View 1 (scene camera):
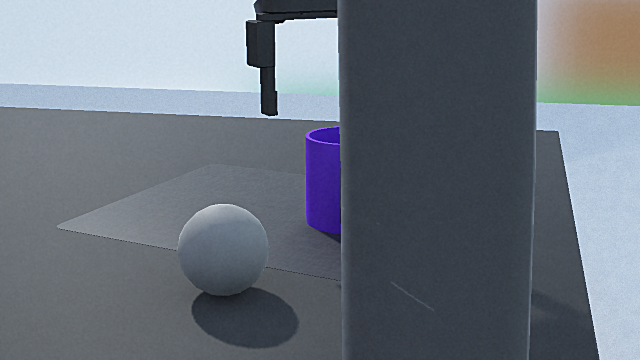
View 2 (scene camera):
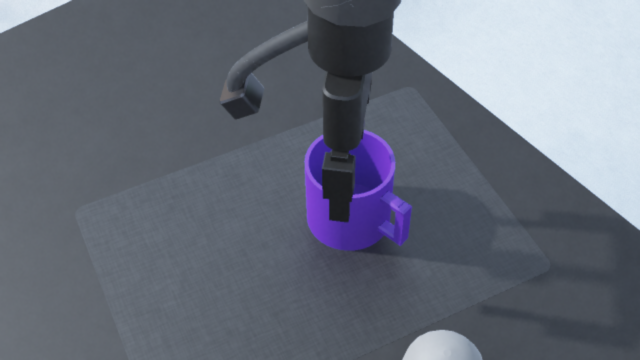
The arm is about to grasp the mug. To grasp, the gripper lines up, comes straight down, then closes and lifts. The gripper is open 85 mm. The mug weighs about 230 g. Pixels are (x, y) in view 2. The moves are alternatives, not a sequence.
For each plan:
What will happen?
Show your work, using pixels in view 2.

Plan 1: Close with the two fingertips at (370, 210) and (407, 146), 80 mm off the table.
Way in: clear.
The fingers overlap it by 5 mm from their tips.
They meet a corner or a slope.
That's too steep for friction to hold.
Answer: It slips out as the fingers close.

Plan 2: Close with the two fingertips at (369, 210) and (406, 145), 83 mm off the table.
Way in: clear.
The fingers overlap it by 3 mm from their tips.
They meet a corner or a slope.
That's too steep for friction to hold.
Answer: It slips out as the fingers close.

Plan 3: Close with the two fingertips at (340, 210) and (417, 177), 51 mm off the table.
Way in: a finger hits the mug at (342, 194).
Answer: A finger hits the mug on the way in.

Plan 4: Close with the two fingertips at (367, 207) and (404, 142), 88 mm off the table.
Way in: clear.
Between the pads: nothing. They close 2 mm short of it.
Answer: The fingers miss it, and close on air.

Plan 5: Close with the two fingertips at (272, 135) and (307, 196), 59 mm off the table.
Way in: a finger hits the mug at (310, 179).
Answer: A finger hits the mug on the way in.

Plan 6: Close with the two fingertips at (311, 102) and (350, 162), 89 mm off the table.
Way in: clear.
Between the pads: nothing. They close 3 mm short of it.
Answer: The fingers miss it, and close on air.
